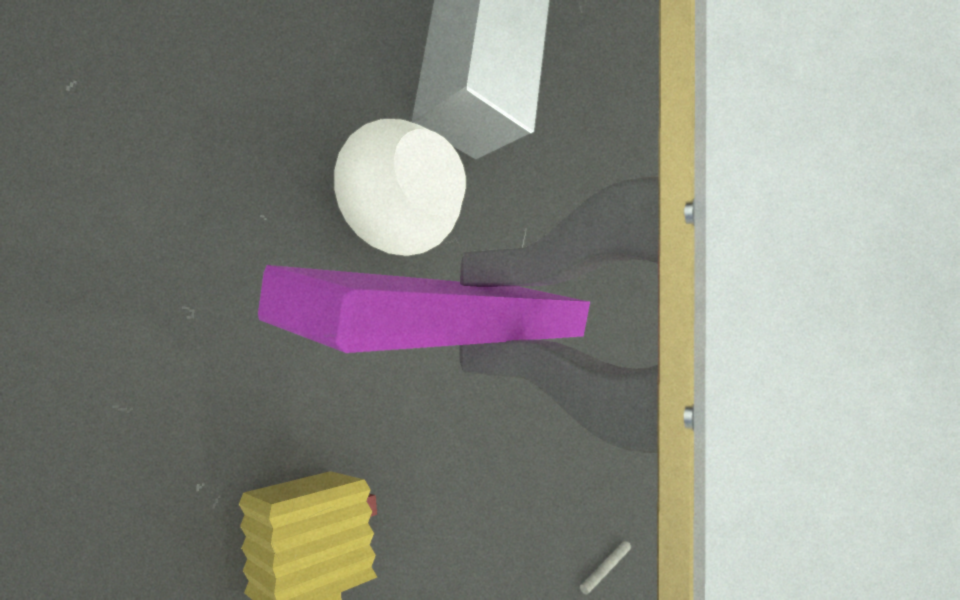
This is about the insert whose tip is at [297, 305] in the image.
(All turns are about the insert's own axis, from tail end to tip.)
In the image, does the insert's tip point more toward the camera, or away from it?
toward

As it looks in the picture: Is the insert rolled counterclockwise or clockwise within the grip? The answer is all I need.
clockwise
